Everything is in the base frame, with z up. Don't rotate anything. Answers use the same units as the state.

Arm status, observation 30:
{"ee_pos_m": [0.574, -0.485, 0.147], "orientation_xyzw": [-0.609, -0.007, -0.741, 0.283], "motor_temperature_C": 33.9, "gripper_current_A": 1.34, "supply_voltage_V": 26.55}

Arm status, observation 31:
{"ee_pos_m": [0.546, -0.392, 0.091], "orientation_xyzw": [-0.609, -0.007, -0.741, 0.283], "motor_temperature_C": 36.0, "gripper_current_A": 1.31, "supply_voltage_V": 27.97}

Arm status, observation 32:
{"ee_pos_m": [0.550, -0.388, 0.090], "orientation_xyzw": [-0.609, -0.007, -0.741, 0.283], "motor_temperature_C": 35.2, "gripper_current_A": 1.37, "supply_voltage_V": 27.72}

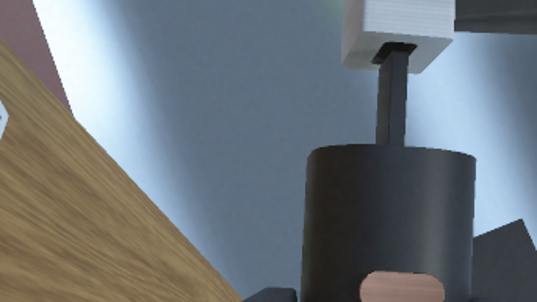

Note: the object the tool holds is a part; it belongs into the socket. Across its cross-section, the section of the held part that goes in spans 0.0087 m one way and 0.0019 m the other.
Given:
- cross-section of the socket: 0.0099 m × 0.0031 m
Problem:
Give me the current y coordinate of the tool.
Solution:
-0.388 m
